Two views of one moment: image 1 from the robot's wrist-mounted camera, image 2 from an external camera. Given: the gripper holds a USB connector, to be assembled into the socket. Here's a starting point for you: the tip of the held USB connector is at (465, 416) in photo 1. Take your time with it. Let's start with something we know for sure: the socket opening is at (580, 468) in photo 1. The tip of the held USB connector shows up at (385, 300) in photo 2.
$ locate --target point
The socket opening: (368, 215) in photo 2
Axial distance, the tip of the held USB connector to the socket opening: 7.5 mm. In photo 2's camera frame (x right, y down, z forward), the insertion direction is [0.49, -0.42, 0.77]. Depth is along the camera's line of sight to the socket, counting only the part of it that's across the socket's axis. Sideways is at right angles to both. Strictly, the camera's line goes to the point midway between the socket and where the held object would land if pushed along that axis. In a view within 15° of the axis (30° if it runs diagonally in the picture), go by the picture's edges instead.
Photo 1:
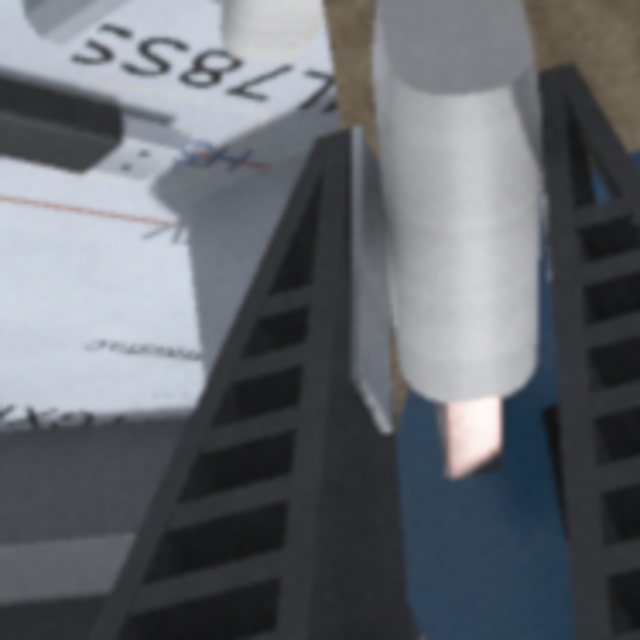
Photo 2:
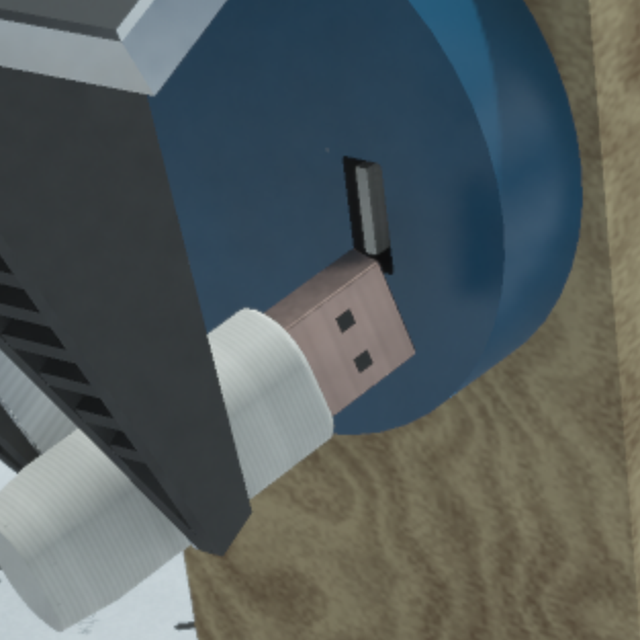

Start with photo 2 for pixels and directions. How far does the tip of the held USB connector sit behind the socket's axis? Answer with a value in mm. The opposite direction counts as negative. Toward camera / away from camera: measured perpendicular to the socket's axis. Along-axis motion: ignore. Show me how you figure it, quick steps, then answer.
Photo 2: tip at (385, 300), socket at (368, 215)
Photo 1: tip at (465, 416), socket at (580, 468)
Let g be the gap along the axis, d the offset away from photo 2's camera, and s the offset downward in photo 2
s ≈ 8.0 mm
In photo 2 it looks 3.0 mm out along the axis: 0.73 g + 0.69 d - 0.01 s = 3.0
In photo 1 it looks -4.5 mm across the axis (right is positive): 0.99 d - 0.14 s = -4.5
Solving: g = 7.4 mm, d = -3.4 mm
=> -3.4

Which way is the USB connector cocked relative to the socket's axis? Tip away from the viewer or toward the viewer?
toward

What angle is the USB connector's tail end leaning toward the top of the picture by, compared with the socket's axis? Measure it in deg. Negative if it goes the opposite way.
-3

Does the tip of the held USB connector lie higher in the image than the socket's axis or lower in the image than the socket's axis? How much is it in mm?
8.0 mm lower
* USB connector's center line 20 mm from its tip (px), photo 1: (460, 261)
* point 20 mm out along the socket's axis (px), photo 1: (524, 402)
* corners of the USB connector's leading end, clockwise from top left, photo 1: (429, 363), (481, 356), (502, 473), (447, 480)
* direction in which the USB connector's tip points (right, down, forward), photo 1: [-0.02, 0.63, 0.78]
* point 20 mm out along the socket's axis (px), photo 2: (238, 297)
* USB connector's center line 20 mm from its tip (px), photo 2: (226, 419)
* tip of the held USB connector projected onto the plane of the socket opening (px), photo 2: (431, 269)
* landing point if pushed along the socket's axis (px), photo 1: (488, 440)
